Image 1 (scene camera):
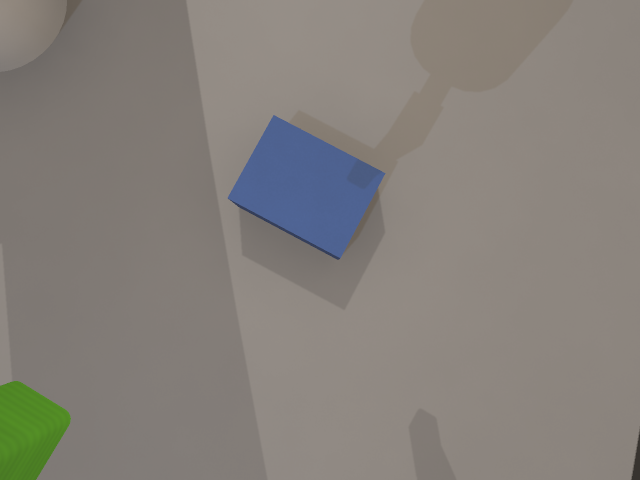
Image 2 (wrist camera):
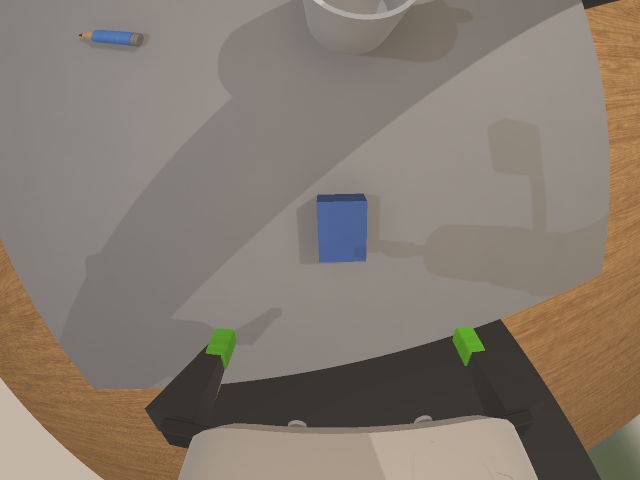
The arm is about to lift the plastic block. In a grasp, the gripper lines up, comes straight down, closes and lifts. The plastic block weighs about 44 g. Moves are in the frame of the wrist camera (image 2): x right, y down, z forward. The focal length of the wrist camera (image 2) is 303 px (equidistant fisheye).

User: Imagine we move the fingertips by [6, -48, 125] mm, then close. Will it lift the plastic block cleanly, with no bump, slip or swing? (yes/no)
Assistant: yes

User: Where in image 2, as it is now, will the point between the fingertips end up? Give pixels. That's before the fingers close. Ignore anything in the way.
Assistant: [341, 234]

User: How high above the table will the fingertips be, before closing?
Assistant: 12 mm

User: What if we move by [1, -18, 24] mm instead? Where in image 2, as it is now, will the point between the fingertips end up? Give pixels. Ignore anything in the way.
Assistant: [346, 290]

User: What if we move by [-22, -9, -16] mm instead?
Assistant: [293, 330]
